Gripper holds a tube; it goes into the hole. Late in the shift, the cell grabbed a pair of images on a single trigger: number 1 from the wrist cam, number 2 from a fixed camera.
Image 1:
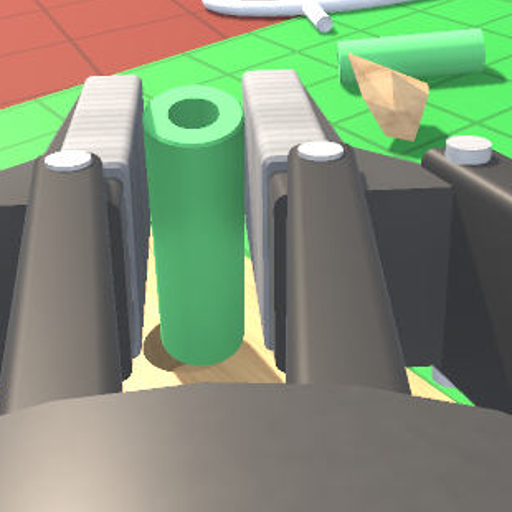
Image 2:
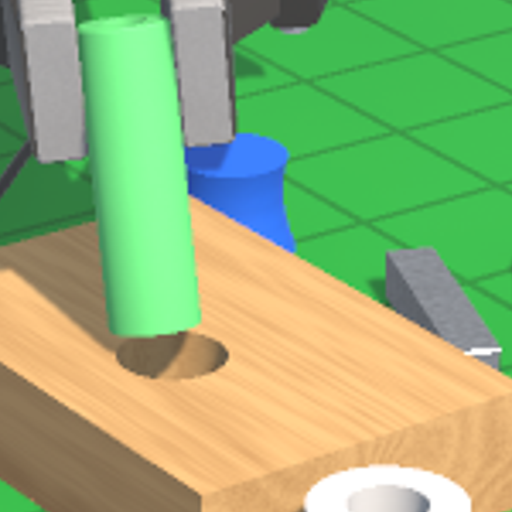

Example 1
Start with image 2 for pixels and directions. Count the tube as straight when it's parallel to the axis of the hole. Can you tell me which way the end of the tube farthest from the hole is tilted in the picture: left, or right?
Left
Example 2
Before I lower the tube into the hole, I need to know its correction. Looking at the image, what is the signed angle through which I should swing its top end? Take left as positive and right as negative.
-6°
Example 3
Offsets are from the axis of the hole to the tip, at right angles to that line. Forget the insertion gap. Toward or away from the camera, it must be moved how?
Toward the camera
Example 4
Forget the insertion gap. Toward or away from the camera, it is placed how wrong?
Too far away from the camera
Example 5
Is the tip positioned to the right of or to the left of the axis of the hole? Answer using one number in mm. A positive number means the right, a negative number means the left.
-2.5
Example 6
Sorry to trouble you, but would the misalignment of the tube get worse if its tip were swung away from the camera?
No
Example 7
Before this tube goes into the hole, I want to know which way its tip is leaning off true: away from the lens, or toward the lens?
Toward the lens
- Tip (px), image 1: (202, 332)
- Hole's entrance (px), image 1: (191, 341)
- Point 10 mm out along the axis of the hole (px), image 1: (183, 292)
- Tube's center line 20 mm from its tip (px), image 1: (199, 247)
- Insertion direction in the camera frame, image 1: [0.10, 0.88, 0.46]
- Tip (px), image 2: (155, 325)
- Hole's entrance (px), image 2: (172, 355)
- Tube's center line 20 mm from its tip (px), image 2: (140, 193)
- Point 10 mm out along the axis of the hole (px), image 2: (172, 293)
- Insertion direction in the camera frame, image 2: [-0.04, 0.90, 0.43]
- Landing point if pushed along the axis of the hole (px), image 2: (155, 347)
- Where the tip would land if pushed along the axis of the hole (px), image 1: (205, 349)
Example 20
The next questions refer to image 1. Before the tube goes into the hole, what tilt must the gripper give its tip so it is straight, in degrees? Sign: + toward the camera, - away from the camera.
+14°
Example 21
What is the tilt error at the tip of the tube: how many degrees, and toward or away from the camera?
14° away from the camera
